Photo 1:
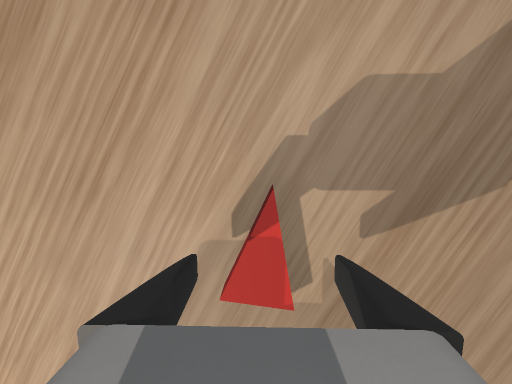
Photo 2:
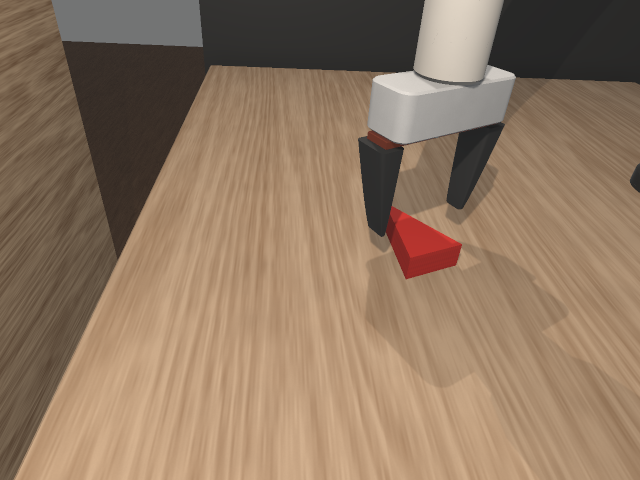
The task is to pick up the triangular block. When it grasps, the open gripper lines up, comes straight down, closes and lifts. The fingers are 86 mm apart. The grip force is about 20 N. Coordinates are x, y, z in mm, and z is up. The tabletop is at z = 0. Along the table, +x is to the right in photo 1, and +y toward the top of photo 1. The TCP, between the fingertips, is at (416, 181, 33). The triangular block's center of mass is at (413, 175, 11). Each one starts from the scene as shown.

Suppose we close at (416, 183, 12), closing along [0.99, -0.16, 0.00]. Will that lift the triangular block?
Yes.

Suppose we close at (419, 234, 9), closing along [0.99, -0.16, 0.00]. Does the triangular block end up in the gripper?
Yes

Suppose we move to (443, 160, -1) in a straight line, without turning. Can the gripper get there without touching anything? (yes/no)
no

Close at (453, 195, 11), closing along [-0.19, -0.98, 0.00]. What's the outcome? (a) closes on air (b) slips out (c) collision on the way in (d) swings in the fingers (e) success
c

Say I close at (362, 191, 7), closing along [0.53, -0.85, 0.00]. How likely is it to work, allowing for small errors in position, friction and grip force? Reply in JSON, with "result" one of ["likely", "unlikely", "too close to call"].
{"result": "unlikely"}

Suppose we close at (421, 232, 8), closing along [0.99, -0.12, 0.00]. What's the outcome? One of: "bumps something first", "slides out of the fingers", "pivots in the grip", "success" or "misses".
success

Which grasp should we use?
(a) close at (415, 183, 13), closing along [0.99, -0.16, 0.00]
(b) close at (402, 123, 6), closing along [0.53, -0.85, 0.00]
(a)

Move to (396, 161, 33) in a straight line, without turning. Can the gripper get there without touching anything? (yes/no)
yes

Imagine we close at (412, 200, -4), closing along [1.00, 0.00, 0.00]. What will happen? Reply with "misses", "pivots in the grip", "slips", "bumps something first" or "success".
bumps something first
